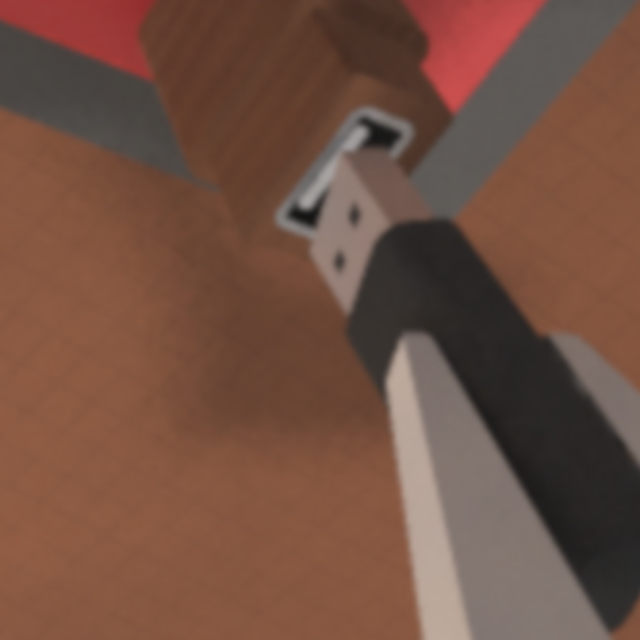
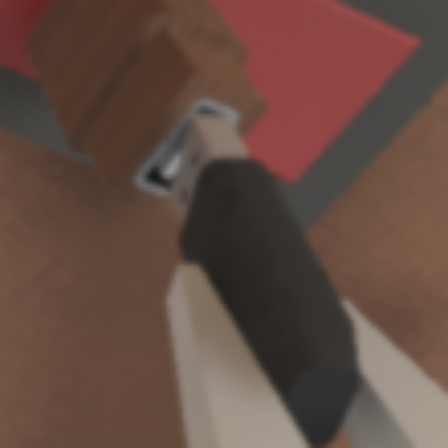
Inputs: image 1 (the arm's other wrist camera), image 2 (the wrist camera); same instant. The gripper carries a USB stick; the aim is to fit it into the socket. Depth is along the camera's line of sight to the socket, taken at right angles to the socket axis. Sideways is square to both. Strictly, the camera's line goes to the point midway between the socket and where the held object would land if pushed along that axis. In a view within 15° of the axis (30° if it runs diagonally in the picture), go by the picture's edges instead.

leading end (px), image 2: (197, 156)
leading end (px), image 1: (346, 200)
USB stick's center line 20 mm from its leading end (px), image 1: (438, 340)
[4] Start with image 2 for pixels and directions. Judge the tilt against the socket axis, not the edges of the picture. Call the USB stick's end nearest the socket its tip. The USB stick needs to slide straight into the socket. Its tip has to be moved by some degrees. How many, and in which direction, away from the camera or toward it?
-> 6 degrees, toward the camera.
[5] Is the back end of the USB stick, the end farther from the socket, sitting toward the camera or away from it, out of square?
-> Toward the camera
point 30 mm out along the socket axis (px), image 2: (274, 297)
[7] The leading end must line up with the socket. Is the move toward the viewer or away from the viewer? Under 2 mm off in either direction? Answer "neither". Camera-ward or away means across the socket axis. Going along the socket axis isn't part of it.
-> neither
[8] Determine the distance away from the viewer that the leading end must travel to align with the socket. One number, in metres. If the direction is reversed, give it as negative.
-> 0.0004
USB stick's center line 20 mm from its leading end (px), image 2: (238, 244)
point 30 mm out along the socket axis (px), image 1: (451, 378)
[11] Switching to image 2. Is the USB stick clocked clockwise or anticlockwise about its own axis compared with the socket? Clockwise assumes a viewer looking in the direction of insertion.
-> anticlockwise
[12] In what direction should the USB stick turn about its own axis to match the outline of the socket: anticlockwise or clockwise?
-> clockwise
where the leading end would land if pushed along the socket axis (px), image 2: (189, 143)
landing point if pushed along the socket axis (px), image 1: (337, 183)
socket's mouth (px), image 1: (342, 176)
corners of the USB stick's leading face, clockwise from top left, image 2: (191, 113), (228, 115), (203, 197), (168, 195)
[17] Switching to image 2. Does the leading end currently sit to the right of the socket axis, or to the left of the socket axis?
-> right
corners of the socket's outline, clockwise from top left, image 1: (361, 114), (405, 132), (325, 234), (282, 217)
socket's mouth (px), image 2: (185, 149)
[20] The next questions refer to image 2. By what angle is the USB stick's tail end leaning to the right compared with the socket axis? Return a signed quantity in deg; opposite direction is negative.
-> -3
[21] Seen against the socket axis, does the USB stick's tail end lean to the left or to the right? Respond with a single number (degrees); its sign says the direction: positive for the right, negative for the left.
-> -3
